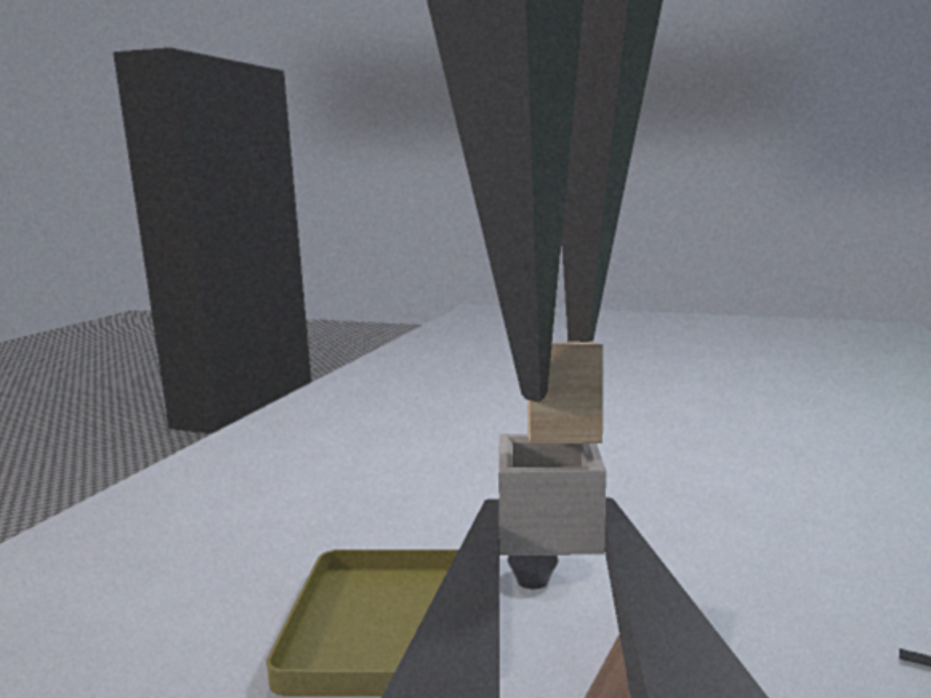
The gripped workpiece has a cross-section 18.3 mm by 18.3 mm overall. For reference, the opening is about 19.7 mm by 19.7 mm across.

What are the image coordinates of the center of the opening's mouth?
(549, 450)
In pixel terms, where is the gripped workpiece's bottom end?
(563, 438)
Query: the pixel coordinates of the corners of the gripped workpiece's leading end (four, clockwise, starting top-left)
(527, 433), (592, 432), (602, 443), (530, 444)
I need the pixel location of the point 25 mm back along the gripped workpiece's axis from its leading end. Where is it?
(563, 344)
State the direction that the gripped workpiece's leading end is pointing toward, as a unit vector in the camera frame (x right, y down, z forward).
[0.01, 1.00, 0.08]
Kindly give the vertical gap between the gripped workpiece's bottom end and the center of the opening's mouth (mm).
4.5 mm
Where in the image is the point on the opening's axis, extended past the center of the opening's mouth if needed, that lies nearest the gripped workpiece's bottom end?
(549, 434)
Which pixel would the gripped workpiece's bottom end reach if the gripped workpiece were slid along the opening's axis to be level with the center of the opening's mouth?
(563, 453)
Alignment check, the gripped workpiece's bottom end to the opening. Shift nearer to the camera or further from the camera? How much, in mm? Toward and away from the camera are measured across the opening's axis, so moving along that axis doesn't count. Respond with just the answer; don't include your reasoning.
further, 2.3 mm
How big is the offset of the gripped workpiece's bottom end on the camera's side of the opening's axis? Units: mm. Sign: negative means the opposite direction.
2.3
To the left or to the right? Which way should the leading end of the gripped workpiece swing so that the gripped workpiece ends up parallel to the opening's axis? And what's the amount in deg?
0°
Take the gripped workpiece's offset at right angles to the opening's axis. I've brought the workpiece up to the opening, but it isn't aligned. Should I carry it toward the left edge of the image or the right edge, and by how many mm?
The left edge, 3.7 mm
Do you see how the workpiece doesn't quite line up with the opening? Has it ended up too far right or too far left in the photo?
It's ended up too far right.
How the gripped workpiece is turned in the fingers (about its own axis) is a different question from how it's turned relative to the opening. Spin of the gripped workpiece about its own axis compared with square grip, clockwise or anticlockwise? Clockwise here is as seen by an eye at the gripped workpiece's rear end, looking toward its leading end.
anticlockwise
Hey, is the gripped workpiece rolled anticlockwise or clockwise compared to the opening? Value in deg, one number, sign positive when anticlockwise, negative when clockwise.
1
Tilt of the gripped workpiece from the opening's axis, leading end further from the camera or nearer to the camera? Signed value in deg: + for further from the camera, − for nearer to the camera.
-12
